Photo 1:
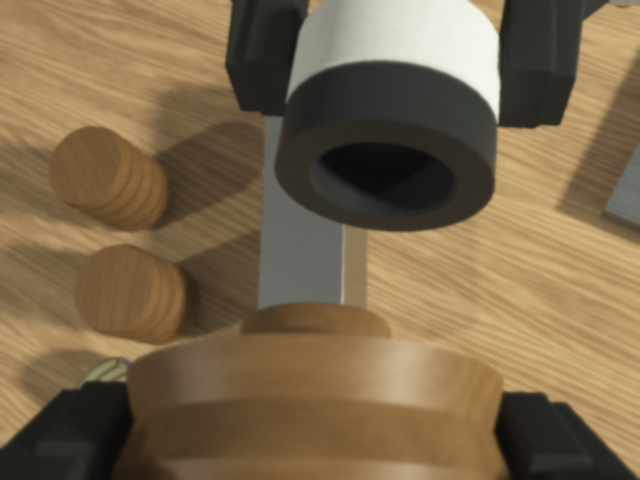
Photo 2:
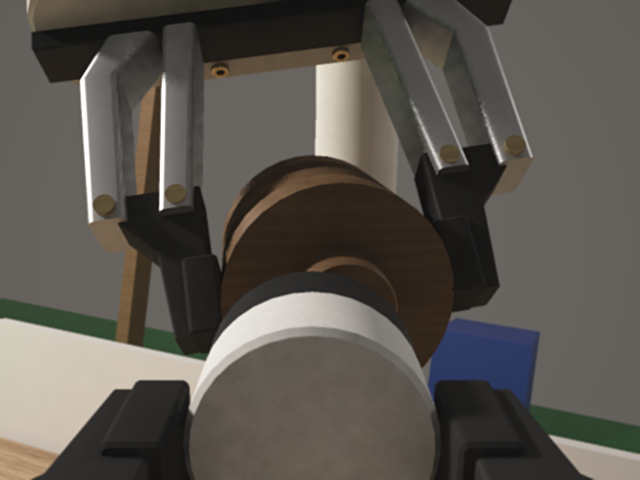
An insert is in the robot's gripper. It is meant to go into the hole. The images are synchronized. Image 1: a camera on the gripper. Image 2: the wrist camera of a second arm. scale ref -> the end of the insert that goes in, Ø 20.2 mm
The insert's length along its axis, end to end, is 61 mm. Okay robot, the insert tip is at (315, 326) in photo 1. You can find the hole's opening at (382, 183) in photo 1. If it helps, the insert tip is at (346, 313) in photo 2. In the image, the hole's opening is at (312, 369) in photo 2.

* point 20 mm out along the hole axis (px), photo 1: (366, 312)
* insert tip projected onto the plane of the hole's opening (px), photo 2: (353, 363)

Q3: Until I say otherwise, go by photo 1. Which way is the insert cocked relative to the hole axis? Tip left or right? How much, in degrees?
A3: left, 7 degrees

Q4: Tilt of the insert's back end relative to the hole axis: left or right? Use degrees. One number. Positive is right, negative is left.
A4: 7
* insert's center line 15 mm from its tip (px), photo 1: (312, 442)

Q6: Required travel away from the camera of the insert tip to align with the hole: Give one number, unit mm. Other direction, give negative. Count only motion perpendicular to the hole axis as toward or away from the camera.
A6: 0.1
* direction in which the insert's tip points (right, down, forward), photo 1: [0.03, -0.91, 0.42]
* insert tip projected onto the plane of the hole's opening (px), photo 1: (337, 177)
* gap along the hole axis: 23.0 mm
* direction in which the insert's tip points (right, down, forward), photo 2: [0.12, 0.24, -0.96]
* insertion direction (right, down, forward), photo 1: [0.14, -0.90, 0.41]
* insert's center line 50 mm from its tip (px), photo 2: (314, 249)

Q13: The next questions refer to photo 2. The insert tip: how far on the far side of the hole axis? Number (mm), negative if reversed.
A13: -0.5

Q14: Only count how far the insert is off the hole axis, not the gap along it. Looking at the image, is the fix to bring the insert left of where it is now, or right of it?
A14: The fix is to bring it left.

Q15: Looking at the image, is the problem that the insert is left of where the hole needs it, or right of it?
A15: It's right of it.

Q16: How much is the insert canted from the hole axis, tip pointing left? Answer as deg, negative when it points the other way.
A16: -7

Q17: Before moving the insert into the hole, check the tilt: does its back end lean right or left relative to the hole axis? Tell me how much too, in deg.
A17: left, 7 degrees
